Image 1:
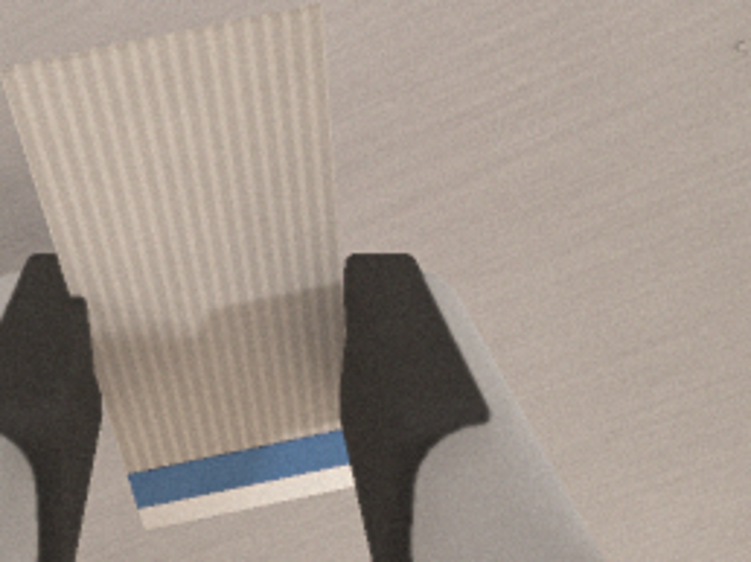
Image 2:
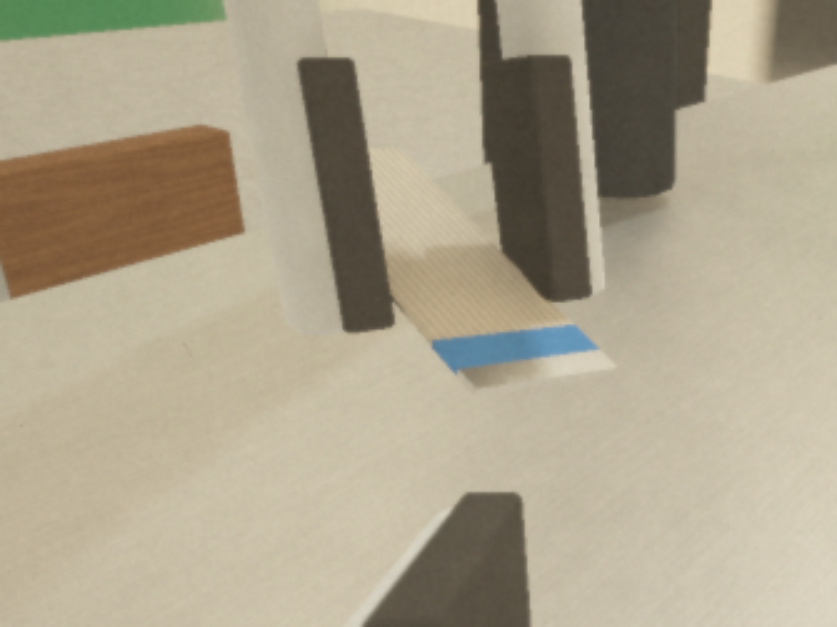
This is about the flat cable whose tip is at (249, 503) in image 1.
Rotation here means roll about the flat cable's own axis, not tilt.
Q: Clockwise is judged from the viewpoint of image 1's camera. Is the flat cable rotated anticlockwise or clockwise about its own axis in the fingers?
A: Anticlockwise
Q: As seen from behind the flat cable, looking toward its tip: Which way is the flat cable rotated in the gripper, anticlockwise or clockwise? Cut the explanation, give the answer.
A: Anticlockwise
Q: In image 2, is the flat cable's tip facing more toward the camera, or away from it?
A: Toward
